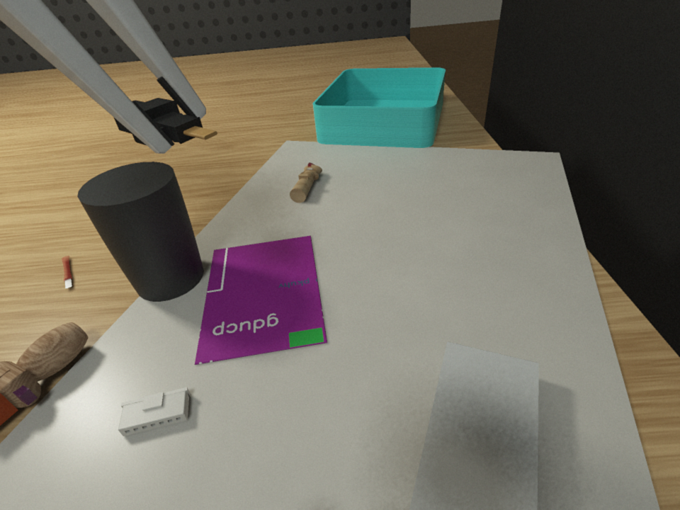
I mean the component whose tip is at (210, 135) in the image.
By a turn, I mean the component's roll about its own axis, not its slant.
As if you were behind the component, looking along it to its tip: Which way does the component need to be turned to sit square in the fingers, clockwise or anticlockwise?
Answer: Clockwise
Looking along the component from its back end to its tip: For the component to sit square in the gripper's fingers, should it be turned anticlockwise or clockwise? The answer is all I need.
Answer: Clockwise
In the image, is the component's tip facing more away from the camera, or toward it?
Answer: Toward
